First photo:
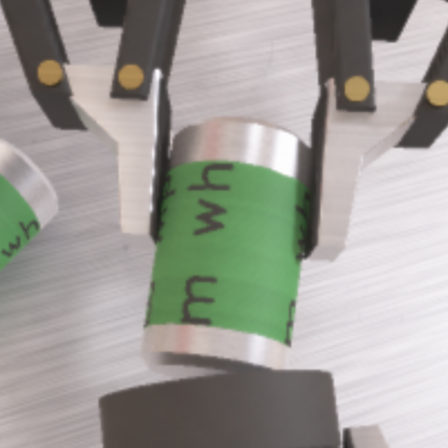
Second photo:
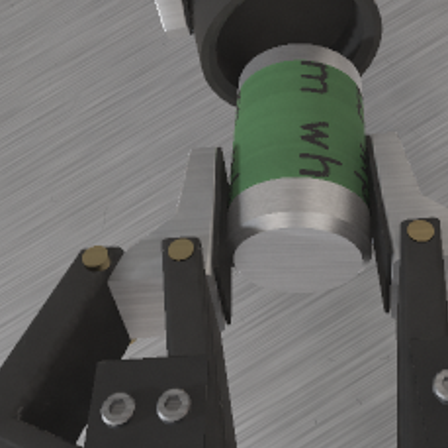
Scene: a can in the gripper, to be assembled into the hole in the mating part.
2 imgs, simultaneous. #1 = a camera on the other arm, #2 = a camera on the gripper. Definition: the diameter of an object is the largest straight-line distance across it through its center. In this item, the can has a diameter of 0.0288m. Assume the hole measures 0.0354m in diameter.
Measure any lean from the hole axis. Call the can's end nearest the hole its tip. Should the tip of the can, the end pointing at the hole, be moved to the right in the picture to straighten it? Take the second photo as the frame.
No

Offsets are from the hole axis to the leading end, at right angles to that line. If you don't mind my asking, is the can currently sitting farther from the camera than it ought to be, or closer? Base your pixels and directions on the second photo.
farther

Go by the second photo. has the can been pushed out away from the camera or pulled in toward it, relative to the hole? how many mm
pushed out away from the camera, 8 mm
